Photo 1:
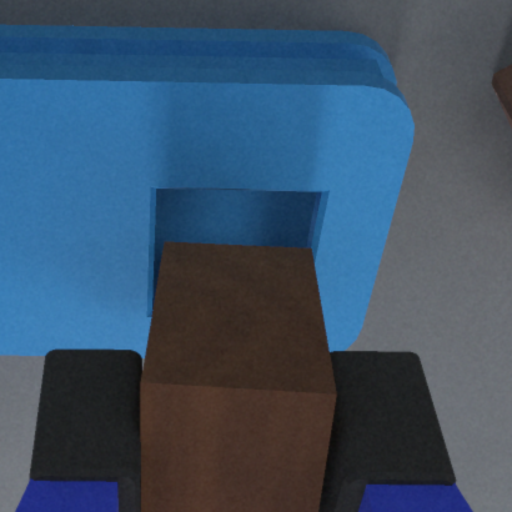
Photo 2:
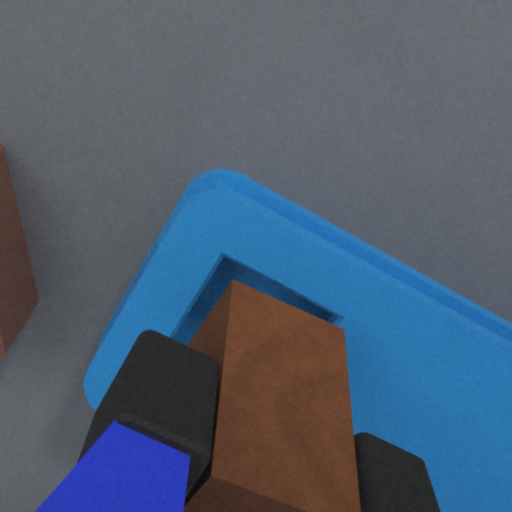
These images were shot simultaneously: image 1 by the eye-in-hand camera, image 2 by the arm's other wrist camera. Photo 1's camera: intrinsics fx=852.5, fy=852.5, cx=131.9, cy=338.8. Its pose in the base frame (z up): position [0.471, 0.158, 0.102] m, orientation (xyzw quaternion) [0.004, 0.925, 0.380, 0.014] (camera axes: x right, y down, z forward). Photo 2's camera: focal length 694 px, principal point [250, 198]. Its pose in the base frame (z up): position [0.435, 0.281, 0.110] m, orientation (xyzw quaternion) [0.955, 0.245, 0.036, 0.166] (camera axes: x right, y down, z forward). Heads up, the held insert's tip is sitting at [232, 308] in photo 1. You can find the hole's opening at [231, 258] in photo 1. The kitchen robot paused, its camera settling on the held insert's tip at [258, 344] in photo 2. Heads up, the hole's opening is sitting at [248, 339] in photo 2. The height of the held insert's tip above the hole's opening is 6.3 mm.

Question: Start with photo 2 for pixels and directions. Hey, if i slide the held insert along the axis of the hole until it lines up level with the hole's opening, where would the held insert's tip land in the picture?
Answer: [258, 323]

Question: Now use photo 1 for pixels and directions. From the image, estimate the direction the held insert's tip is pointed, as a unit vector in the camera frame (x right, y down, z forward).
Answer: [0.10, -0.53, 0.84]

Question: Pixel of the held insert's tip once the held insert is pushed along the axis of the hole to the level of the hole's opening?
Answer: [230, 277]

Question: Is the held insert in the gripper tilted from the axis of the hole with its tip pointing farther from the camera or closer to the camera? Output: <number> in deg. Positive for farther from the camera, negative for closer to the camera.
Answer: +13.3

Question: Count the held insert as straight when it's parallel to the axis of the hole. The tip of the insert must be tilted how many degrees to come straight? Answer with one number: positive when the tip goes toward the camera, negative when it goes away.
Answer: +13.3°

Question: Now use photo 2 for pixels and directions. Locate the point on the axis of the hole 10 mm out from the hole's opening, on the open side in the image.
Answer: [247, 375]

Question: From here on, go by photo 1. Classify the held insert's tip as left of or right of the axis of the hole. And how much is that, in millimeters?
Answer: 0.5 mm left

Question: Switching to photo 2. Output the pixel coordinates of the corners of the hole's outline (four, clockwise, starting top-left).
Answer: [223, 258], [338, 319], [271, 414], [160, 359]

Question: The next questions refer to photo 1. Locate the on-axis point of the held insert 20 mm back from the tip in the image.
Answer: [232, 398]

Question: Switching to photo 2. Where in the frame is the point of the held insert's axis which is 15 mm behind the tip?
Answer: [254, 427]

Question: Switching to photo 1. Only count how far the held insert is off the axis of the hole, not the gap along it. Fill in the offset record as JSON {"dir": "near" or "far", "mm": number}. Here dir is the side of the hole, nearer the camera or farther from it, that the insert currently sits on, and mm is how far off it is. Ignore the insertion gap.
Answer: {"dir": "far", "mm": 3.3}

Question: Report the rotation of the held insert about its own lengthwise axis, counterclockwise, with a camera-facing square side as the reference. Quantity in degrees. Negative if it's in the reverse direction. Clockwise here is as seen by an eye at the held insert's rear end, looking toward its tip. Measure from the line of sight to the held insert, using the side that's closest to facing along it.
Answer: -3.2

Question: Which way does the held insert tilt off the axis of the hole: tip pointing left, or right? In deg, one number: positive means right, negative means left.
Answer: +2.7

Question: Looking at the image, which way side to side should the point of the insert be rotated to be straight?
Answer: Left

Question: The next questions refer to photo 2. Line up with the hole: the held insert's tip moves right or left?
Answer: Left
